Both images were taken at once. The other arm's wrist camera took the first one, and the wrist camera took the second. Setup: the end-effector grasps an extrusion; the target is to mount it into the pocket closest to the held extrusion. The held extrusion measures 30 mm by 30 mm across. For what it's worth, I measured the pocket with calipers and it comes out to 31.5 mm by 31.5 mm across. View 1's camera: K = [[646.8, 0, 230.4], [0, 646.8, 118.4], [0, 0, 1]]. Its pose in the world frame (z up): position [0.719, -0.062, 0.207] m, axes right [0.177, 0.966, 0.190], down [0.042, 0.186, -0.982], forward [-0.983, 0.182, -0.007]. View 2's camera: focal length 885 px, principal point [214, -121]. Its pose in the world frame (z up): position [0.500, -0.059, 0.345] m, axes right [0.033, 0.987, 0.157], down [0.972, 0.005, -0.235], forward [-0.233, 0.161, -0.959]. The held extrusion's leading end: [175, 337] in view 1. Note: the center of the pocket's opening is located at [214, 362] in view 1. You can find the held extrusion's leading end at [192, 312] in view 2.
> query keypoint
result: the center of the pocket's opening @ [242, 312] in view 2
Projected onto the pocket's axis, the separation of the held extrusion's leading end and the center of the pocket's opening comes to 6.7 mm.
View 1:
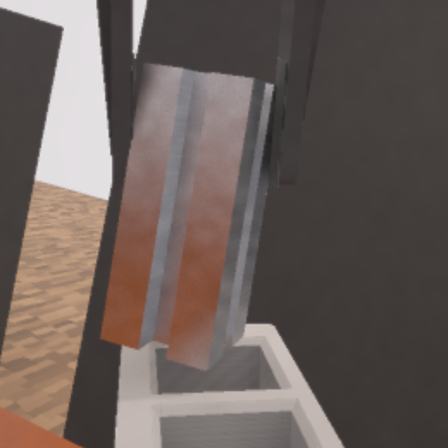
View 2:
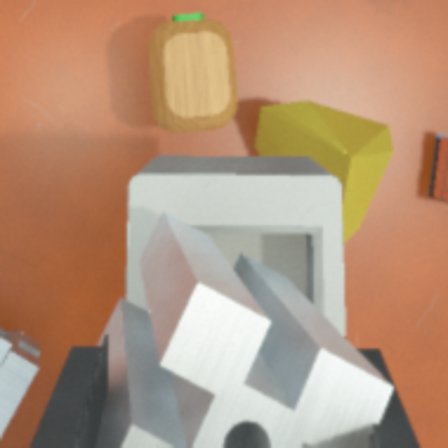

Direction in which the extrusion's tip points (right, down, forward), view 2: [-0.12, 0.23, 0.97]
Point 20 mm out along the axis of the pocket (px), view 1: [216, 290]
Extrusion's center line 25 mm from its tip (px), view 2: [206, 346]
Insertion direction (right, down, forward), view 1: [-0.02, 1.00, 0.04]
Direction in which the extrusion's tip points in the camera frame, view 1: [-0.16, 0.99, 0.02]

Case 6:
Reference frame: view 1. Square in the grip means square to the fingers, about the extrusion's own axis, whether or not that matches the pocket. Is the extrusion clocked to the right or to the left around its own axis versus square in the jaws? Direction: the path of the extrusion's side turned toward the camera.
Left

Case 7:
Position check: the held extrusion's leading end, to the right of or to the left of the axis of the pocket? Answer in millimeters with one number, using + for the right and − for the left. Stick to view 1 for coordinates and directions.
-10.7

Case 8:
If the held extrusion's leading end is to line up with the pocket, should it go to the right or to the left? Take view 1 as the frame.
Right
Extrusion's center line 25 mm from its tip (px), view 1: [190, 247]
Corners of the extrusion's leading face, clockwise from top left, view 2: [163, 211], [286, 277], [223, 418], [95, 349]
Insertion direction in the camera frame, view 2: [0.01, 0.23, 0.97]
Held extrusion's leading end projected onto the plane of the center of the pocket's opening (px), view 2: [193, 305]

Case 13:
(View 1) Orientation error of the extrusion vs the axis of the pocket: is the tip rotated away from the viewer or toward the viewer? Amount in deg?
0°

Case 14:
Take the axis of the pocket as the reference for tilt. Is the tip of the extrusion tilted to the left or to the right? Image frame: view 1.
The tip is tilted to the left.

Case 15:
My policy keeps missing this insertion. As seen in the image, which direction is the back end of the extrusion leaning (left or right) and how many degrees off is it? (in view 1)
Right, 8 degrees
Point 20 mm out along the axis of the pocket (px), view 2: [244, 337]

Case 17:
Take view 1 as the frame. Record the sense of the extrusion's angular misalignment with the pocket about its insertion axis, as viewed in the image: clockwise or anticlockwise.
clockwise
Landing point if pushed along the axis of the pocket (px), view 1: [175, 361]
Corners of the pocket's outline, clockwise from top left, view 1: [155, 341], [260, 338], [283, 385], [158, 390]
